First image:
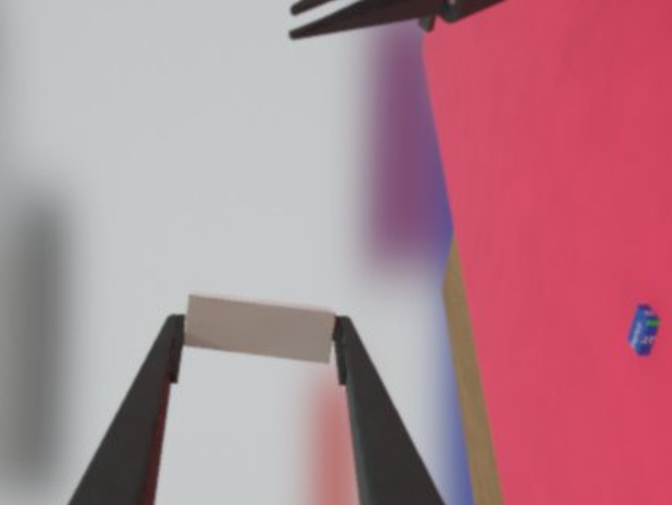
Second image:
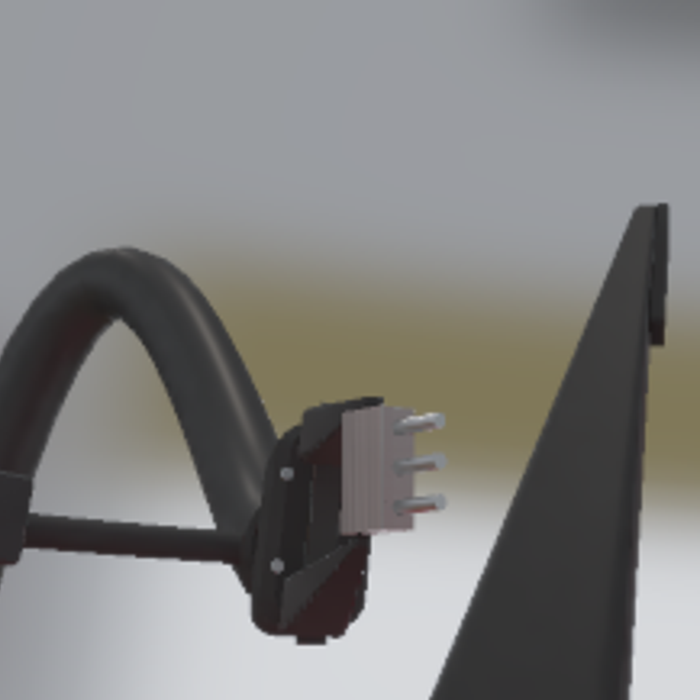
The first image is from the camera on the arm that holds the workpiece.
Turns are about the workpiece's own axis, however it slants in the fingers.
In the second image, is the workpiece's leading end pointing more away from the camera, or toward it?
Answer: toward
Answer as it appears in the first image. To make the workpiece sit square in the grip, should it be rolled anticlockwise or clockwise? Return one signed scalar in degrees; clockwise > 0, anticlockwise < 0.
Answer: -7
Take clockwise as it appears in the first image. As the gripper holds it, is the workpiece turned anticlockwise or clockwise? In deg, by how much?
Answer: 7 degrees clockwise
